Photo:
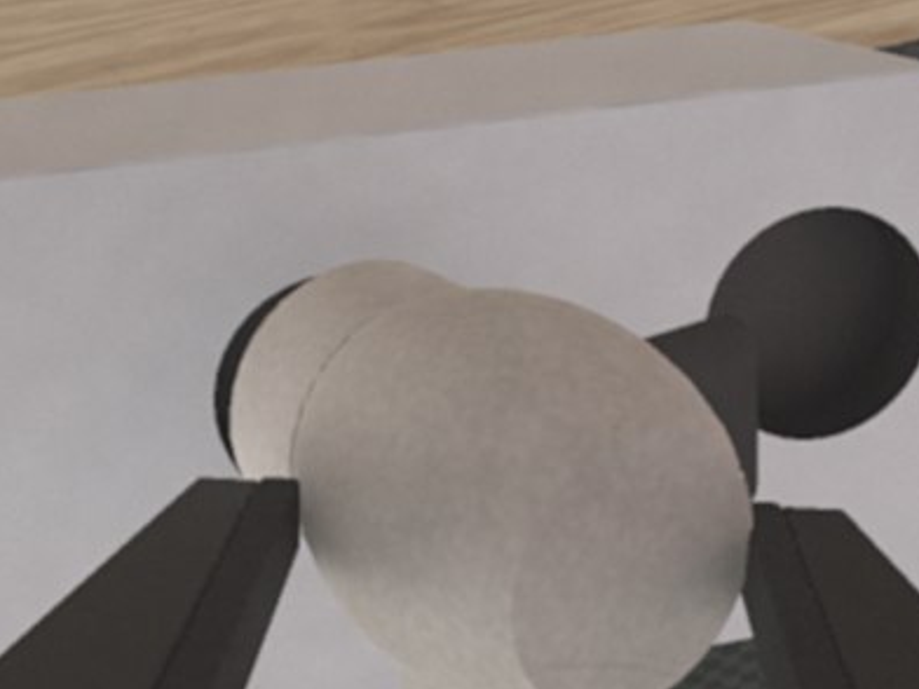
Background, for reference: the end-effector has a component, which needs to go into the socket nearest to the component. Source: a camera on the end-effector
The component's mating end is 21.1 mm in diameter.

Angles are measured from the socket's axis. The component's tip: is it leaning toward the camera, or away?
toward

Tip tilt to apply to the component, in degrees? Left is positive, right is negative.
-20°

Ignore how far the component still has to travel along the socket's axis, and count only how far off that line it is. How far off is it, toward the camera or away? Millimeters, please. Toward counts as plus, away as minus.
+4.0 mm

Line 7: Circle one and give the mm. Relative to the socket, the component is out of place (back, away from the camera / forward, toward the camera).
Forward, toward the camera, 4.0 mm

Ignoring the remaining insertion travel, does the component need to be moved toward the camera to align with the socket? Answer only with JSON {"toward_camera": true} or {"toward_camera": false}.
{"toward_camera": false}
